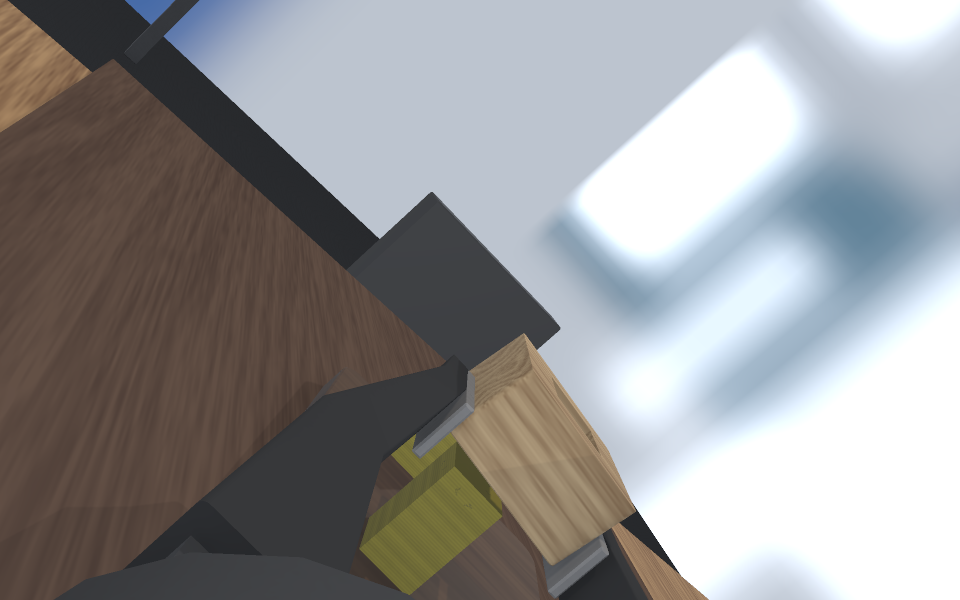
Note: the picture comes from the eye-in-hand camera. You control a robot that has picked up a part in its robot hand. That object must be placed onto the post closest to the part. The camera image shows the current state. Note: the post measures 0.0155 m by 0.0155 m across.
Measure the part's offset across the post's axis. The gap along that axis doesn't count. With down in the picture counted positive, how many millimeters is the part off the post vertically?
1.0 mm
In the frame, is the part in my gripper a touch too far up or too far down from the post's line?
down
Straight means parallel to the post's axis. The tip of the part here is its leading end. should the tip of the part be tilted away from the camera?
yes
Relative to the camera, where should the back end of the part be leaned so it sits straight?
Toward the camera
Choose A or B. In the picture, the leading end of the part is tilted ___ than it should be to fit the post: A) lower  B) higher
B
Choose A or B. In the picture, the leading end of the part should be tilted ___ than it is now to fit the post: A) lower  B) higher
A
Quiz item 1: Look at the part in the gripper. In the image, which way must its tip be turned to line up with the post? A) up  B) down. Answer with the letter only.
B
